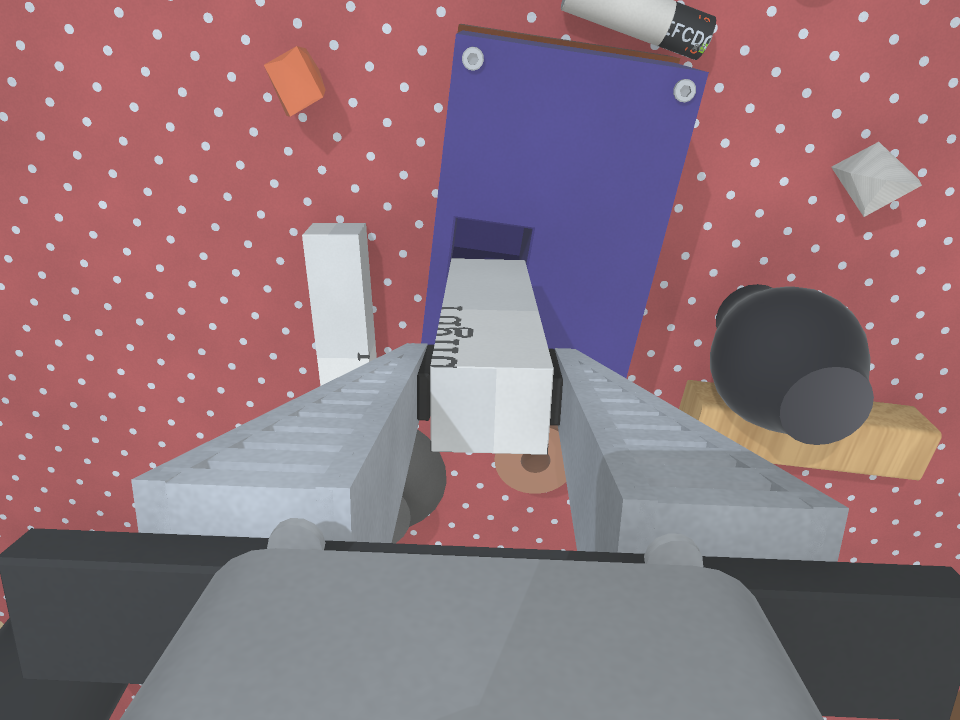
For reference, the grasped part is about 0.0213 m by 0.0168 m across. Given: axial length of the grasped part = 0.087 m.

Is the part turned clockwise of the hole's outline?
No.
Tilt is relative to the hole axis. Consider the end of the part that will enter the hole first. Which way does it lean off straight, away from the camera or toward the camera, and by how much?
Away from the camera, 6°
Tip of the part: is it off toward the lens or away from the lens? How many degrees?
Away from the lens, 6°
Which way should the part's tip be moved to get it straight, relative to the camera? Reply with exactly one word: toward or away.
toward
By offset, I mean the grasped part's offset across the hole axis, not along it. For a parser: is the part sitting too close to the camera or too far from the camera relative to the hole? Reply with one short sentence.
It is too far from the camera.
